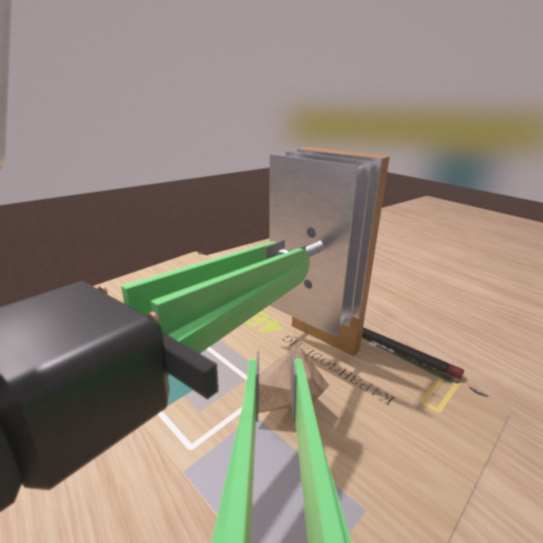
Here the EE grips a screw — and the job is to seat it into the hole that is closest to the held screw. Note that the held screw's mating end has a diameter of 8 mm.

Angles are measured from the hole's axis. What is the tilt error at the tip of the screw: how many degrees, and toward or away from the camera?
13° away from the camera
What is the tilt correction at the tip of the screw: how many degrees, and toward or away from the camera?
13° toward the camera
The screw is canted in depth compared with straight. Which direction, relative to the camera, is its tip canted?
Away from the camera
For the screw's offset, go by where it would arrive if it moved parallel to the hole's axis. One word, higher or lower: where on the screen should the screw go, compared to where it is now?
higher
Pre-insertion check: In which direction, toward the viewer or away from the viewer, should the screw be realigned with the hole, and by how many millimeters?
Away from the viewer, 3.4 mm
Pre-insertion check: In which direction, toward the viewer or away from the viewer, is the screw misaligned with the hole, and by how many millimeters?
Toward the viewer, 3.4 mm
